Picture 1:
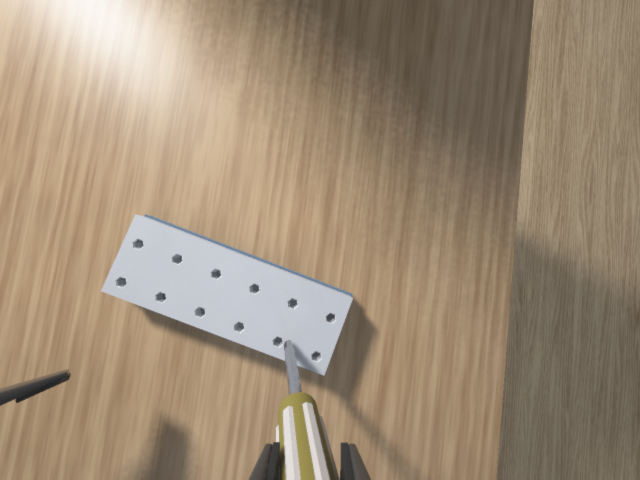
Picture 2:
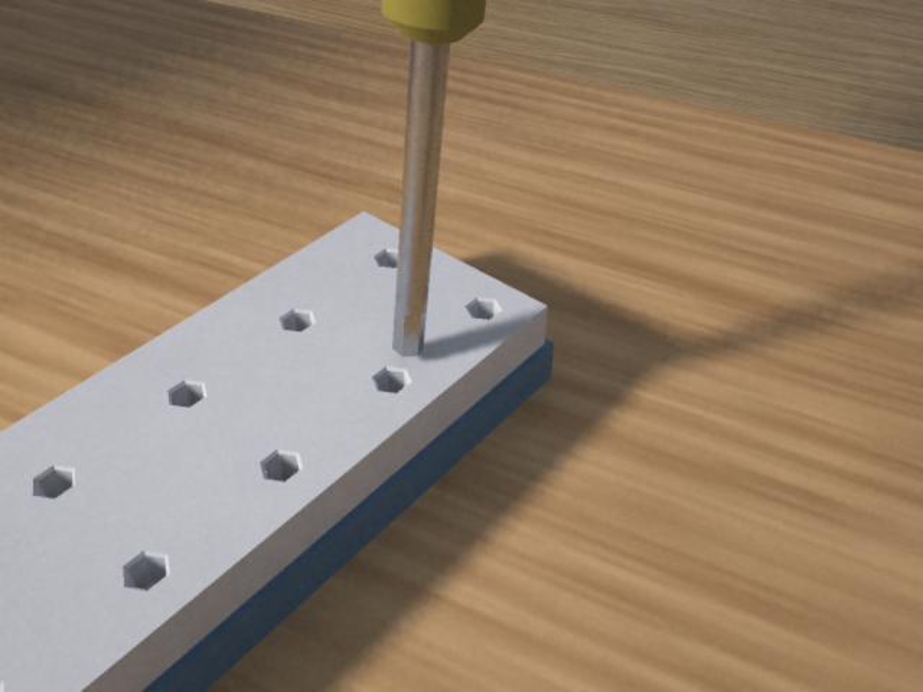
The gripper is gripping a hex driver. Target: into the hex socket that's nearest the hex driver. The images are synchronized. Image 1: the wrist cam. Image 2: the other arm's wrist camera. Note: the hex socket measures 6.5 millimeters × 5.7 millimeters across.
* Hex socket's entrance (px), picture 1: (278, 342)
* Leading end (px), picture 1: (288, 344)
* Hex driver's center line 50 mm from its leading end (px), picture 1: (294, 391)
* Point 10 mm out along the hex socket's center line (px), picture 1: (276, 347)
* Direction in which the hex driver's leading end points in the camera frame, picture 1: [-0.18, -0.01, 0.98]
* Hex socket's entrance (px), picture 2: (391, 379)
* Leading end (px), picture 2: (407, 349)
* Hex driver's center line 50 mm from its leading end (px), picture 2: (426, 99)
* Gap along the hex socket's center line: 2 mm
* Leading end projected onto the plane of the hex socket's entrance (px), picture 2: (408, 356)
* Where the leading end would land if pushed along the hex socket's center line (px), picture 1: (288, 342)

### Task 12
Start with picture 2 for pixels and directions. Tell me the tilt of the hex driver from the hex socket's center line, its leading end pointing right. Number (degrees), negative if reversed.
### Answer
-7

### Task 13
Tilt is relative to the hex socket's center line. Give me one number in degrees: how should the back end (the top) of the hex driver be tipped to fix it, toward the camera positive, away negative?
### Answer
+5°

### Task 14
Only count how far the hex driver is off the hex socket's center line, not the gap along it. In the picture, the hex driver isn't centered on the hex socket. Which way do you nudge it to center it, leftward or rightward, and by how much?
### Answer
Leftward, 3 mm

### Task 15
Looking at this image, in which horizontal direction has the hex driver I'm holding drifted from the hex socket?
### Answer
To the right.

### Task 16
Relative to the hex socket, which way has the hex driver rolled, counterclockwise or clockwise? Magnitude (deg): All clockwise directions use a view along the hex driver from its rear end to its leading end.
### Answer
Counterclockwise, 20°

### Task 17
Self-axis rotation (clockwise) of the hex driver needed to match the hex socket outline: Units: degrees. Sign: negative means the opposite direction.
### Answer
20

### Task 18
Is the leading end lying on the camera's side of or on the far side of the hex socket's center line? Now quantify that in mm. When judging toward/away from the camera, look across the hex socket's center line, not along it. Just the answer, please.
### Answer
Far side, 6 mm

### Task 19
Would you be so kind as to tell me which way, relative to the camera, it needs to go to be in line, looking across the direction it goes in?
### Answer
Toward the camera

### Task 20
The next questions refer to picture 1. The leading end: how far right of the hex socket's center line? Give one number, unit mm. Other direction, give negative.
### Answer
7
